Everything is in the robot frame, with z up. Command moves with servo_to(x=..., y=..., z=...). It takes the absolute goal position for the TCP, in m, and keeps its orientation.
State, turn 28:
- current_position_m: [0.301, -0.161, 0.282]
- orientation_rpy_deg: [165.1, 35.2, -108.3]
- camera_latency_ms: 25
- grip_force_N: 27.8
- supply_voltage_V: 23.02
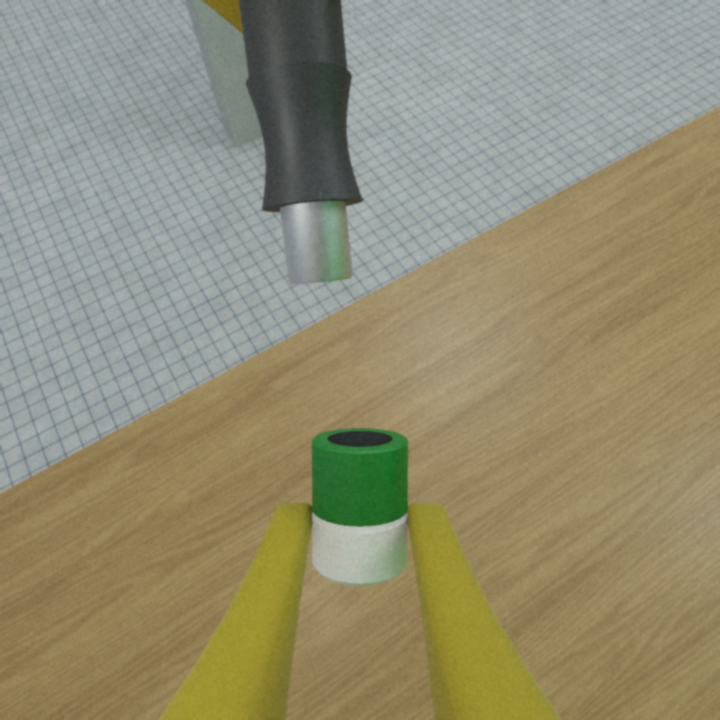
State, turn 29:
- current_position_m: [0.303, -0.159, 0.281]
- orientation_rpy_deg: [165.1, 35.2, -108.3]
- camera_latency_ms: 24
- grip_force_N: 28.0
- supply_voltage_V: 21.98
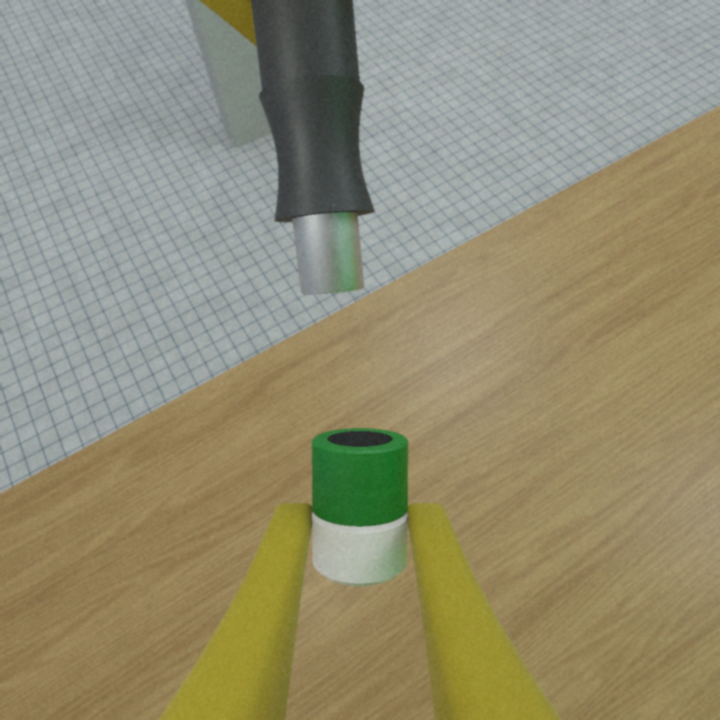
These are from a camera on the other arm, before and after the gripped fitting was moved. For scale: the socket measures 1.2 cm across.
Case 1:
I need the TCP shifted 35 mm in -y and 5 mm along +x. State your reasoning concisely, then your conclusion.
Now at [0.303, -0.159, 0.281]
Move by [0.005, -0.035, 0.000]
x: 0.303 + 0.005 = 0.308
y: -0.159 - 0.035 = -0.194
z: 0.281 + 0.000 = 0.281
So: servo_to(x=0.308, y=-0.194, z=0.281)
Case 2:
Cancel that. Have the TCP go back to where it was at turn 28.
servo_to(x=0.301, y=-0.161, z=0.282)
